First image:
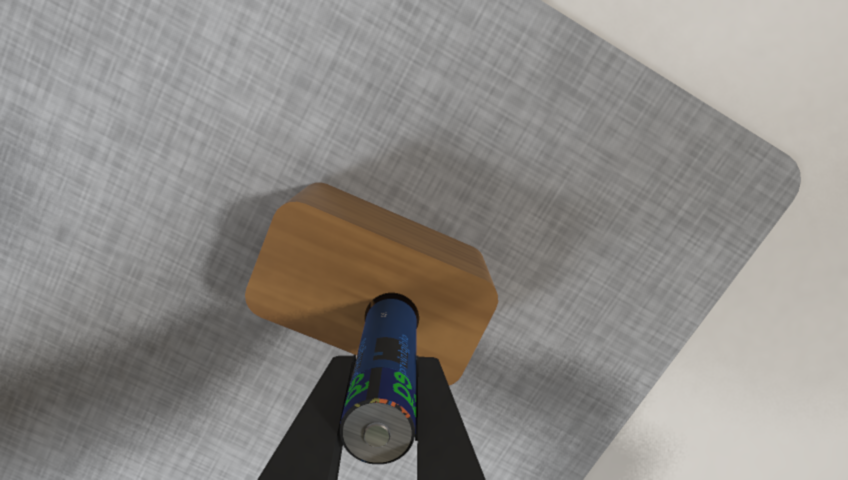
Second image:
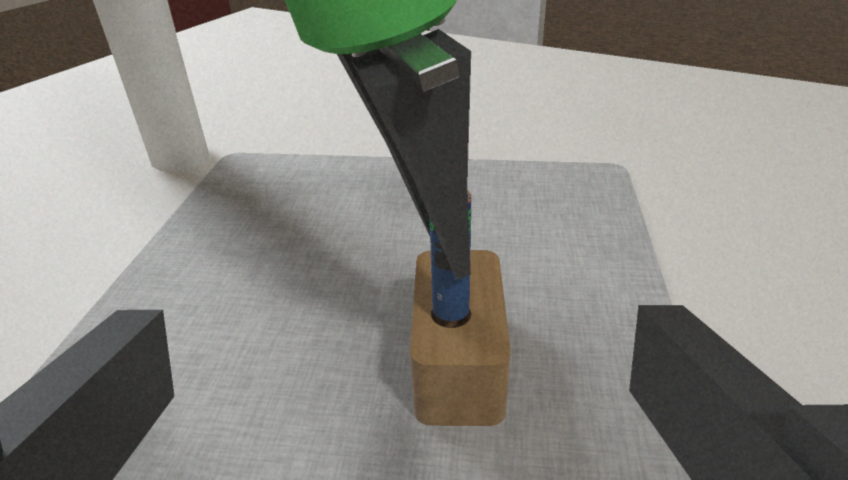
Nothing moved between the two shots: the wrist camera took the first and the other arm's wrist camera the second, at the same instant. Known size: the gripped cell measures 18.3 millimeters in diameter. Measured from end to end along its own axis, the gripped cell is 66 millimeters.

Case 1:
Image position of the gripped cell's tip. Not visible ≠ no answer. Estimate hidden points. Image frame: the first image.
[391, 322]
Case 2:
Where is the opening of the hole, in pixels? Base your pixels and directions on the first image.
[391, 318]
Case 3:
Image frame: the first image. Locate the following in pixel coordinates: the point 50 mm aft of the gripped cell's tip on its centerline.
[381, 398]
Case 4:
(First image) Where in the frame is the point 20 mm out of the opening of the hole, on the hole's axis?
[388, 342]
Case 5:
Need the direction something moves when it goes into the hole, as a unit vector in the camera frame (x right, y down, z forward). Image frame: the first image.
[0.00, -0.26, 0.97]
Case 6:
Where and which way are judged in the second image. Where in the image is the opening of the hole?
[451, 313]
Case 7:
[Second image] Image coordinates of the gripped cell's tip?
[450, 308]
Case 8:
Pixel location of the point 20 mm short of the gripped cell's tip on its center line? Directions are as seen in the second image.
[450, 277]
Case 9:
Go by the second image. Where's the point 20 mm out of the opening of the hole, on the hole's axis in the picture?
[450, 282]
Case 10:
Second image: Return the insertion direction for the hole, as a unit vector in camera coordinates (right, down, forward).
[0.03, 0.81, 0.58]
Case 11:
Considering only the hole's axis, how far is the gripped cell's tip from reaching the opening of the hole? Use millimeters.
3.6 mm
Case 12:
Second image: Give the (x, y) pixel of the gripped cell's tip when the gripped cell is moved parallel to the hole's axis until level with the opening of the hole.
[451, 313]
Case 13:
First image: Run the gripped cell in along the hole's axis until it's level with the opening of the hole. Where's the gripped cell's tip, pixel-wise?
[391, 318]
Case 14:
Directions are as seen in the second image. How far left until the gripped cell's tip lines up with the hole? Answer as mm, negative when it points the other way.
0.0
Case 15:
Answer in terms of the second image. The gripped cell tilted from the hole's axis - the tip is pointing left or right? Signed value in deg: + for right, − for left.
-0.1
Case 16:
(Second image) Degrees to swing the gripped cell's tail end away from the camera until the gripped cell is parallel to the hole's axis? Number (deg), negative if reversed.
0.2
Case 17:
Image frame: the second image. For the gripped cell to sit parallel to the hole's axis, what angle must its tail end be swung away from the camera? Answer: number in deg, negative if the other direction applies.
0.2
